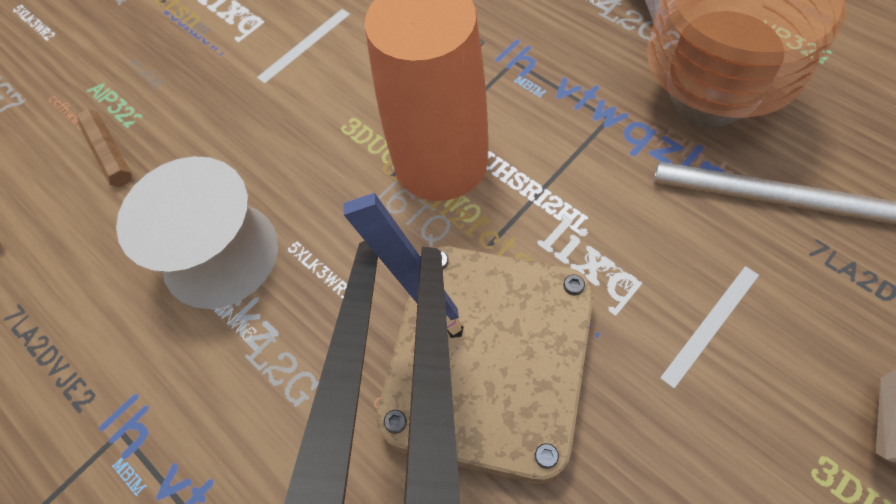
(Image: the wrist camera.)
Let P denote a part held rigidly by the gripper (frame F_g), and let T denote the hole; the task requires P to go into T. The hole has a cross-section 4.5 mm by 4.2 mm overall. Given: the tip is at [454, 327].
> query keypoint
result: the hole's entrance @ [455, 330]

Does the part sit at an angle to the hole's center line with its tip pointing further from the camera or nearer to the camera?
Nearer
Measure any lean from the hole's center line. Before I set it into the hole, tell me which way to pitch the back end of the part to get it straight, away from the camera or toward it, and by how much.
Toward the camera by 10.4°
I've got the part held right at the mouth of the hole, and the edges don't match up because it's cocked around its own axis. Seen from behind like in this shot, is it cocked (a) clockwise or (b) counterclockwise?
b
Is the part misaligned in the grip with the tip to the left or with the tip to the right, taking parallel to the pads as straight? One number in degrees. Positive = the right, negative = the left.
27.3
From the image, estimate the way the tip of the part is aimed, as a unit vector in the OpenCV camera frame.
[0.35, 0.53, 0.77]
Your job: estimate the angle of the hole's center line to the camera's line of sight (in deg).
20.0 degrees
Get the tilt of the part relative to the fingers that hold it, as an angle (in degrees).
77.7 degrees
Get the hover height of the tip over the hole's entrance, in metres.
0.0017 m
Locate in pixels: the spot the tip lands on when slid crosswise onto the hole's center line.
[455, 328]
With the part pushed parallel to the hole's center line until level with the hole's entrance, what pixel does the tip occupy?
[455, 330]
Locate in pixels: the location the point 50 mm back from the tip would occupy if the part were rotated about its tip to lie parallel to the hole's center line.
[437, 236]
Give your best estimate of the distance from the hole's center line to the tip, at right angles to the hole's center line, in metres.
0.0001 m
